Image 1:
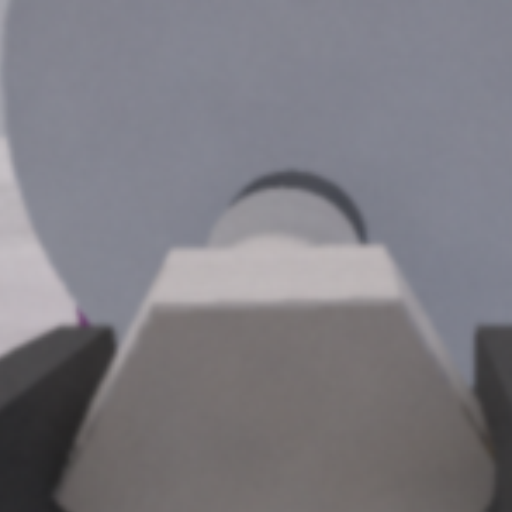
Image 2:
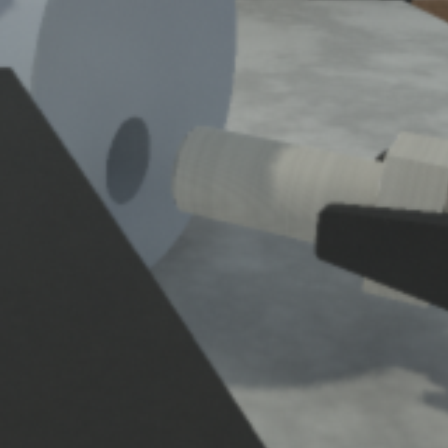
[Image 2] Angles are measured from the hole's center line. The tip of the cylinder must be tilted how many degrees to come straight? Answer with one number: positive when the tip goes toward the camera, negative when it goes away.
-4°
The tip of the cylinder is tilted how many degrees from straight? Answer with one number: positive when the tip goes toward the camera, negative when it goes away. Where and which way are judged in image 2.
+4°
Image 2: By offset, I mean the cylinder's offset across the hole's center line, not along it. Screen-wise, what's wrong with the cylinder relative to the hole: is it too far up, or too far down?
It's too far up on the screen.
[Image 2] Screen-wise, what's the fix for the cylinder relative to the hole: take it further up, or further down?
Take it further down on the screen.
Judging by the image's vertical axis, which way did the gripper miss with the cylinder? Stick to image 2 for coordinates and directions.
Up
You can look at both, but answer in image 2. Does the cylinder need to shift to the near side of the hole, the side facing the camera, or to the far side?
far
